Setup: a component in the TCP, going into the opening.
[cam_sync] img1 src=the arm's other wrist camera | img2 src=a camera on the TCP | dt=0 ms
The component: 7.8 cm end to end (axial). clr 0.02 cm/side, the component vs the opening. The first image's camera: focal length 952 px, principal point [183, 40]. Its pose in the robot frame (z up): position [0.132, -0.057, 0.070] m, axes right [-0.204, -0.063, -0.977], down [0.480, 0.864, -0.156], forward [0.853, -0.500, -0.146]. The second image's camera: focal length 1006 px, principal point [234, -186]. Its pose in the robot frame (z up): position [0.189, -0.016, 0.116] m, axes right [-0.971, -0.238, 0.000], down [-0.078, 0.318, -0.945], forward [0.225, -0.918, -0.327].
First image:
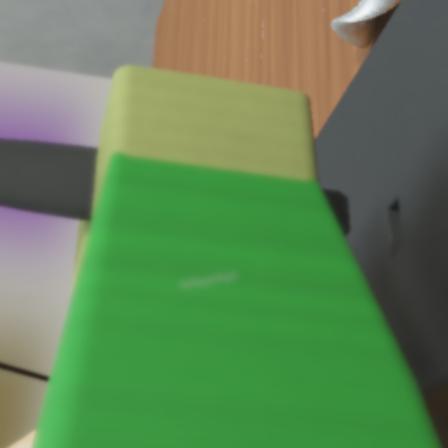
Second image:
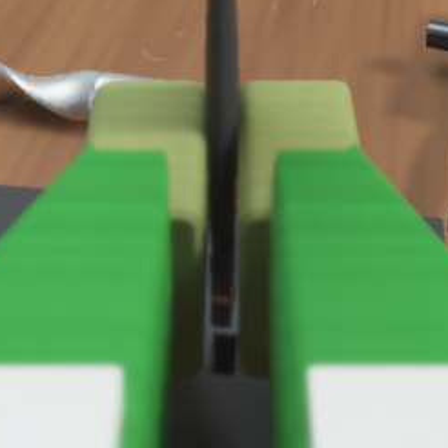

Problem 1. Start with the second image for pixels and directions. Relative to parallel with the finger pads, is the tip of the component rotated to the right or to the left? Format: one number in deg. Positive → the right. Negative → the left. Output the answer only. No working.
0.1

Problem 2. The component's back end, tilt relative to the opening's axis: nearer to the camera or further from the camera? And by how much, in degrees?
0.0°

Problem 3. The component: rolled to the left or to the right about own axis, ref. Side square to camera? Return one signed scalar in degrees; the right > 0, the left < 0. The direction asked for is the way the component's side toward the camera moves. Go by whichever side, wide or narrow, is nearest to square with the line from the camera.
-7.1

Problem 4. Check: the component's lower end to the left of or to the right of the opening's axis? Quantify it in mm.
0 mm

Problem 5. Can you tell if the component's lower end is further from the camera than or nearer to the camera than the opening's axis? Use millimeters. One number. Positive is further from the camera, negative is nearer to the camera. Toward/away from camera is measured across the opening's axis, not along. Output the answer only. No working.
0

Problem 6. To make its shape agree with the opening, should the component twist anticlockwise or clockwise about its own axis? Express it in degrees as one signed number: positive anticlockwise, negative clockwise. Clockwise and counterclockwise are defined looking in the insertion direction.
0.0
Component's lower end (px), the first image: [346, 217]
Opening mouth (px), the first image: [394, 226]
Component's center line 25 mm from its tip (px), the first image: [63, 179]
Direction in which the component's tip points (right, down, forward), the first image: [0.98, 0.16, 0.15]
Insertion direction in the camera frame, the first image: [0.98, 0.16, 0.15]
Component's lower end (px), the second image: [223, 314]
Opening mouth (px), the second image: [223, 353]
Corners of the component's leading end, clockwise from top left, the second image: [217, 299], [233, 301], [229, 328], [213, 327]
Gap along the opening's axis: 4 mm
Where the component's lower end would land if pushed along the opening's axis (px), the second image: [223, 351]
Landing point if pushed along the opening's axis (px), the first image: [394, 224]

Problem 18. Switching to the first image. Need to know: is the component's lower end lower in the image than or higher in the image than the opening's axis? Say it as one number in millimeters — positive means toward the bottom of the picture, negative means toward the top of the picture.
0
